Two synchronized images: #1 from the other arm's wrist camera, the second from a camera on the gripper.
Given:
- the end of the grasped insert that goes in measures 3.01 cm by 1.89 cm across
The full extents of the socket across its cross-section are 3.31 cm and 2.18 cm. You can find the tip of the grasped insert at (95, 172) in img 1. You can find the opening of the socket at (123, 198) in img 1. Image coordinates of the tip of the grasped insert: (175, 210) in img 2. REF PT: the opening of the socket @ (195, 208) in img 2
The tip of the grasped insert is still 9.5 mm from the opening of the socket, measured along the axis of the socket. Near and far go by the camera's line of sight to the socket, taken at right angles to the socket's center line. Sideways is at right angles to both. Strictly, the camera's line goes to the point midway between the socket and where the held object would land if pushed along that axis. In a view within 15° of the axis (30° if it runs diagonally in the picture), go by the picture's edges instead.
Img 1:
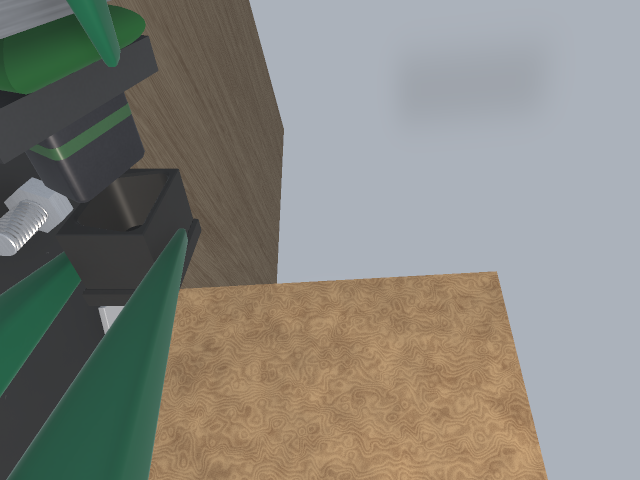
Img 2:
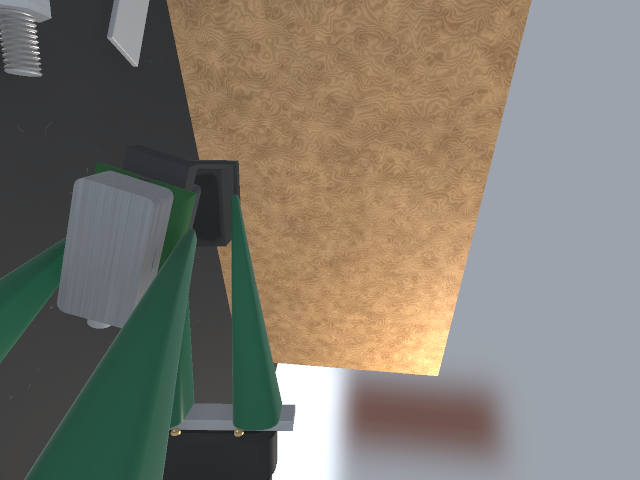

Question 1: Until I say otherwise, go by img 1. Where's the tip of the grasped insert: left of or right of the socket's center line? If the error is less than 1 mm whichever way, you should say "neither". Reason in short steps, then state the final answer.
Leading end at (95, 172), socket at (123, 198)
Gap along the axis ≈ 9.5 mm
Pushed straight in, it lands at (106, 196)
Its miss has a component of 15.1 px left
Scale that way ≈ 3.28 px/mm
Offset = 15.1 / 3.28 = 4.6 mm
=> left
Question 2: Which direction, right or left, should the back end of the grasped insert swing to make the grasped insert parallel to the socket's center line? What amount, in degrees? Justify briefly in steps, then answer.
Leading end at (95, 172)
30 mm back along its center line: (51, 79)
If it were straight, that would be at (52, 77)
The difference has a component of 1.6 px left
At about 4.21 px/mm, that's 1.6 / 4.21 = 0.4 mm
Its back end leans asin(0.4 / 30) = 1° that way, so its leading end points right
=> 1° right
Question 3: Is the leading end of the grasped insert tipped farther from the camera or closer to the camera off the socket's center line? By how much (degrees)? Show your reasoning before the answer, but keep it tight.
If it were straight, the grasped insert would be seen about 63° from end-on
It's seen about 61° from end-on
Its back end leans 63 - 61 = 2° closer to the camera, so its leading end points farther from the camera
=> 2° farther
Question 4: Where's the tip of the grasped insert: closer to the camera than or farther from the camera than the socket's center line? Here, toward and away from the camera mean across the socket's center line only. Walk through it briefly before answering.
Img 1: leading end at (95, 172), socket at (123, 198)
Img 2: leading end at (175, 210), socket at (195, 208)
Let g be the gap along the axis, d the offset away from img 1's camera, and s the offset to the right in img 1
s ≈ -4.6 mm
In img 1 it looks 10.1 mm out along the axis: 0.85 g + 0.52 d + 0.01 s = 10.1
In img 2 it looks -3.9 mm across the axis (down is positive): -1.0 d - 0.03 s = -3.9
Solving: g = 9.5 mm, d = 4.0 mm
=> farther
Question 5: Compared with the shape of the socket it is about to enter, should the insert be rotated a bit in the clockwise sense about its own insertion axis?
No
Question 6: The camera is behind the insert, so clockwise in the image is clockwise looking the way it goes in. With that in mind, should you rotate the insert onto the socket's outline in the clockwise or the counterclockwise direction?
Rotate it in the counterclockwise direction.
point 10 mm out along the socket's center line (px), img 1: (112, 172)
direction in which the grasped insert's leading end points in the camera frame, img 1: [-0.01, 0.73, 0.69]
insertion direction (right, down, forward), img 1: [0.00, 0.75, 0.66]
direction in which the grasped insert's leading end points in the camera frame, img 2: [-0.01, -0.30, 0.95]
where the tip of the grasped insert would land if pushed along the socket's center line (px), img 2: (182, 206)
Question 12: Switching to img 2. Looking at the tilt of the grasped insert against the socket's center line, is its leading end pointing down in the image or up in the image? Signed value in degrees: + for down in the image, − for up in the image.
-2
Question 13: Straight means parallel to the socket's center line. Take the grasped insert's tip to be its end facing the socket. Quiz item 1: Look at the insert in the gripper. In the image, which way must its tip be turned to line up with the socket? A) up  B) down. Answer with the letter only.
B
